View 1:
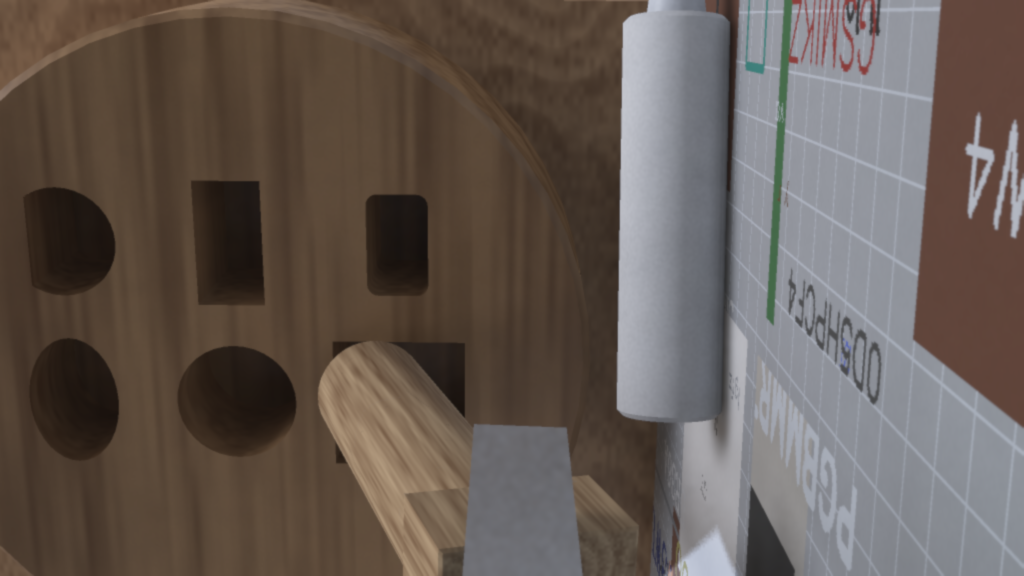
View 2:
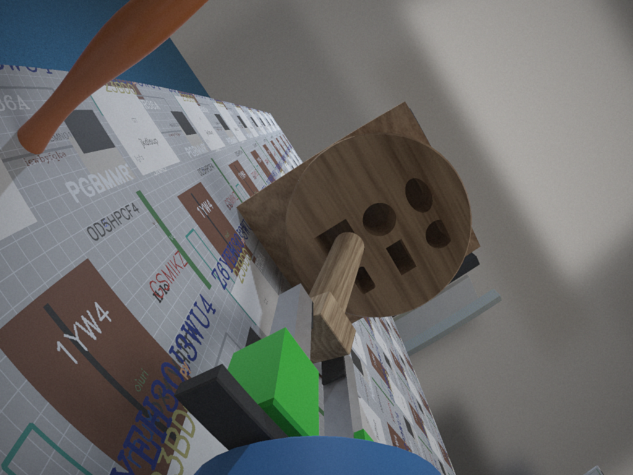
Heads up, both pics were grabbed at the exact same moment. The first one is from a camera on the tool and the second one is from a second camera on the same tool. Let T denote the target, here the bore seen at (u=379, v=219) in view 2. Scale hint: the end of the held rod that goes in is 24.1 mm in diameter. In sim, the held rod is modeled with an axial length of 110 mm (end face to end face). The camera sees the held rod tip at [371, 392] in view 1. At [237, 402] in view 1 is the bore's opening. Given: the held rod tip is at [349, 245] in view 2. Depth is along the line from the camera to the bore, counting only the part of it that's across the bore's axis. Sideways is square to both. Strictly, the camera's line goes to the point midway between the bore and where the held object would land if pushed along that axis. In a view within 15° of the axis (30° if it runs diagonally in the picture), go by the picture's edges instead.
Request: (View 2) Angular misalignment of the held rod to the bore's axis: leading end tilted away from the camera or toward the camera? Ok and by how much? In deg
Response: toward, 3 degrees

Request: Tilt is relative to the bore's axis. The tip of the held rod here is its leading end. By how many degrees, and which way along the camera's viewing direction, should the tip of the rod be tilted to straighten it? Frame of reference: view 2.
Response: 3° away from the camera

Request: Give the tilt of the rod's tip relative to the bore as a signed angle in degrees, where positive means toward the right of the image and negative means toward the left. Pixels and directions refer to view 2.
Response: +19°

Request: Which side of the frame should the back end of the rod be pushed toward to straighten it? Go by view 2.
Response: Right

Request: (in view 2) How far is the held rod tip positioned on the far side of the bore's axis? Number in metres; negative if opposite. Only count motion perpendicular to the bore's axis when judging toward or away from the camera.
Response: 0.007

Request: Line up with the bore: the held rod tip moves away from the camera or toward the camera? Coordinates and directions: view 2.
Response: toward

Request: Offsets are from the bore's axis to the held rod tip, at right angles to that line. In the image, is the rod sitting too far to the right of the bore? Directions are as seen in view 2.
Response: No

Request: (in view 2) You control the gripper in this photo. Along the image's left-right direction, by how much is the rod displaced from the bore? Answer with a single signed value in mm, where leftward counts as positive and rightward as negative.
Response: +31 mm
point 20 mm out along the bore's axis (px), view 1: [217, 436]
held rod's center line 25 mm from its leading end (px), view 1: [397, 431]
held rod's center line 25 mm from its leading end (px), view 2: [343, 262]
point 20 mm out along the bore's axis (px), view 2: [384, 225]
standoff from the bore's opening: 0.004 m
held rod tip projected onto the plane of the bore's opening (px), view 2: [348, 244]
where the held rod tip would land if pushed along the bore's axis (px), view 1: [373, 386]

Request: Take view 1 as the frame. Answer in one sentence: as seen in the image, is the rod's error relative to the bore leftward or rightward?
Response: Its error is rightward.
